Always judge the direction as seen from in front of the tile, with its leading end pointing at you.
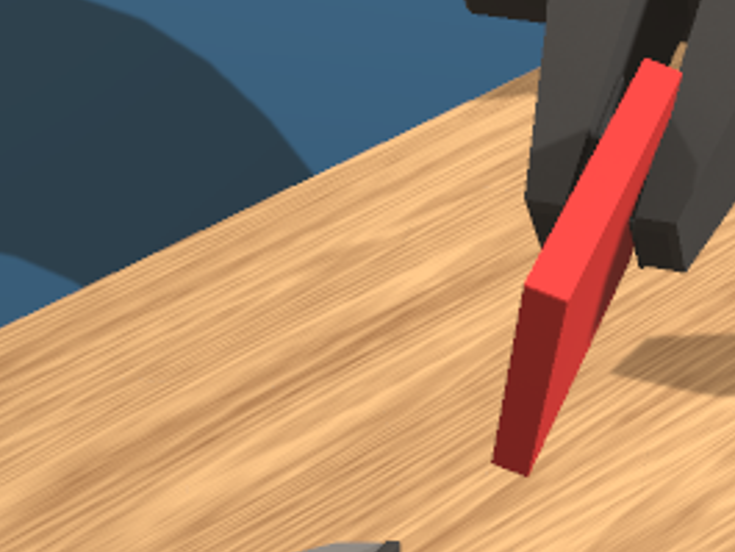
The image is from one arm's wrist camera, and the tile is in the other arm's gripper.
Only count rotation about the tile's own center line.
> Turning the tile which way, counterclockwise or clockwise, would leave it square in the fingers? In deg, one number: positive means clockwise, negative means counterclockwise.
-17
